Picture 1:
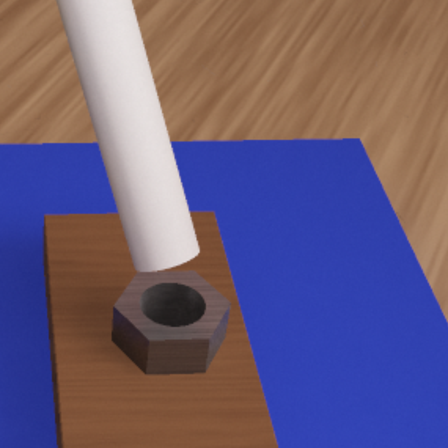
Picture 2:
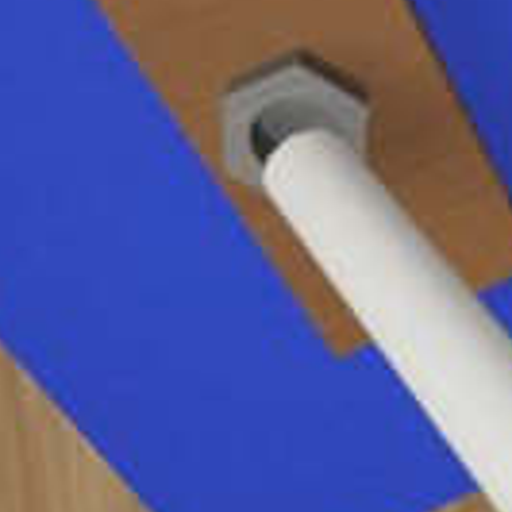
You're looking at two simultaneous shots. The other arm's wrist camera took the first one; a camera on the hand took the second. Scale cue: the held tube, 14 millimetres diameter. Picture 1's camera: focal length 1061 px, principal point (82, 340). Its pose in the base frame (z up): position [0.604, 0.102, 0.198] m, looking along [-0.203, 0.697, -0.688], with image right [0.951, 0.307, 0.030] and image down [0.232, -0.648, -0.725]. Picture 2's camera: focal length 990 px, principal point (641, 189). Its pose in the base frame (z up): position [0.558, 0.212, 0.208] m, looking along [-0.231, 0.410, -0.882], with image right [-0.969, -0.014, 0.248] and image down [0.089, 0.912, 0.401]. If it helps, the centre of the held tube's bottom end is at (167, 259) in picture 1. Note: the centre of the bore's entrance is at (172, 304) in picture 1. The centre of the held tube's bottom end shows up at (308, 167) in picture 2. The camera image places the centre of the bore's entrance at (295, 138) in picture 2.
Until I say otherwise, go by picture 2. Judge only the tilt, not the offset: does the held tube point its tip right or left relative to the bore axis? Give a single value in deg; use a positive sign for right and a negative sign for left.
-28.6
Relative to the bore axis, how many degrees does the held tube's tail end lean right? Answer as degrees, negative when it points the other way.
+28.6
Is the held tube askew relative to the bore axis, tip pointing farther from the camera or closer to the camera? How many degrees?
Closer, 11.1°
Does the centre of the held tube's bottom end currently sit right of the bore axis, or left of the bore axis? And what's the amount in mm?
Right, 3 mm
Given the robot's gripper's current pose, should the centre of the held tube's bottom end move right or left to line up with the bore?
Left
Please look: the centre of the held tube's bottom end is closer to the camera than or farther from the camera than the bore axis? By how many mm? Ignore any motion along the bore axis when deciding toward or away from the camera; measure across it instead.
0 mm
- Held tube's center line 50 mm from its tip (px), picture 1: (98, 19)
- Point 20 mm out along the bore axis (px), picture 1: (181, 229)
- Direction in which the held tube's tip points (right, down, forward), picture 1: [0.29, 0.91, 0.31]
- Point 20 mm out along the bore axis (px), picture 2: (287, 187)
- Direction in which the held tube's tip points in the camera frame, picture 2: [-0.62, -0.57, 0.55]
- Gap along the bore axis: 11 mm
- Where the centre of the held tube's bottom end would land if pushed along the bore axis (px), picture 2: (311, 141)
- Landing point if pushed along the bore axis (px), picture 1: (162, 299)
